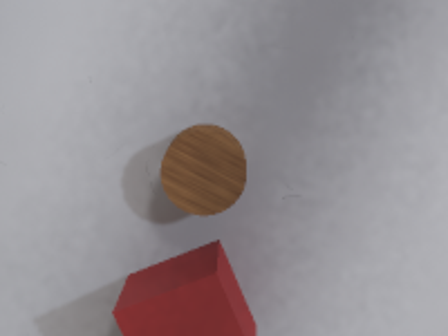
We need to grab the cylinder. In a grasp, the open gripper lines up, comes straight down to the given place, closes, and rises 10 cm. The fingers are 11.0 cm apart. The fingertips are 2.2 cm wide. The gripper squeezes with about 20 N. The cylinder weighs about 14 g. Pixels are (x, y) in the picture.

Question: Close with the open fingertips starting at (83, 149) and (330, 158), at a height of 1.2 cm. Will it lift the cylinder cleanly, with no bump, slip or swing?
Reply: Yes
